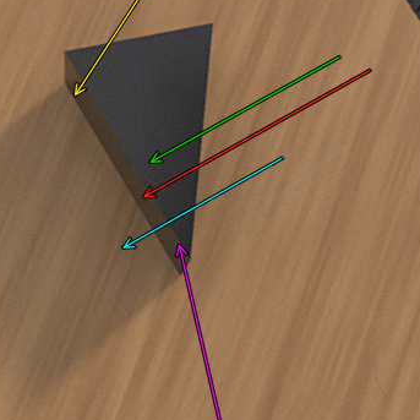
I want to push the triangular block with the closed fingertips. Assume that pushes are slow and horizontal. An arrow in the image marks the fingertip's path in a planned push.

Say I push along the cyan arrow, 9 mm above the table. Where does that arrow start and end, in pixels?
From (282, 158) to (124, 247)

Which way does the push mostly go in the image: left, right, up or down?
left

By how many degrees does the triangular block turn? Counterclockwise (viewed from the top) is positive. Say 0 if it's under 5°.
-36
